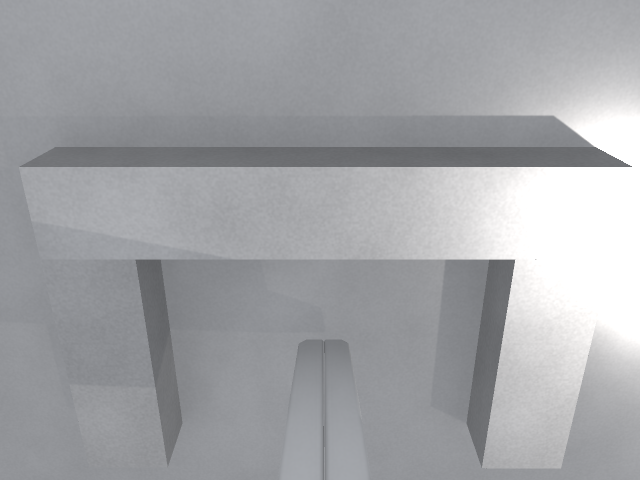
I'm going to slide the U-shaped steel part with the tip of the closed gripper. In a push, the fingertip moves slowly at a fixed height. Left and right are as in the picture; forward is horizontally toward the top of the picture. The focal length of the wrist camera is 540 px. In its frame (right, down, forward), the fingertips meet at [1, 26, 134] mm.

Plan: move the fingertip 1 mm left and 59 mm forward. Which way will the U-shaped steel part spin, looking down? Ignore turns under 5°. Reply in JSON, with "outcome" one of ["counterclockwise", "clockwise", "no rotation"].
{"outcome": "no rotation"}
